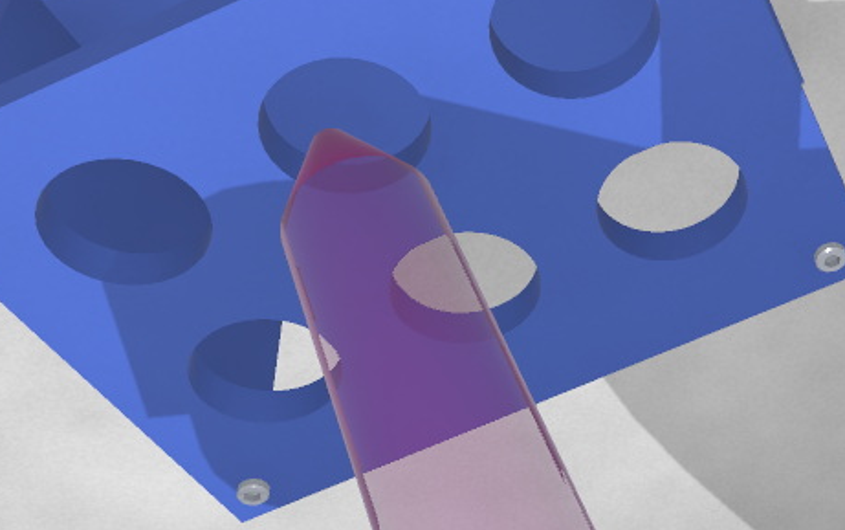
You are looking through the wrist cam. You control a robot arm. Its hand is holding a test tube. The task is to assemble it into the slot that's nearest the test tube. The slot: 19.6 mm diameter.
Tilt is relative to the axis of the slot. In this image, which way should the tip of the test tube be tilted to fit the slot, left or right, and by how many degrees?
Right, 16 degrees
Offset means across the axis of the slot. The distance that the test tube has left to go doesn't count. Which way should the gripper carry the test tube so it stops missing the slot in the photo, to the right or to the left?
It should carry it to the right.
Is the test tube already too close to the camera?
No
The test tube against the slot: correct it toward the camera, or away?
toward the camera
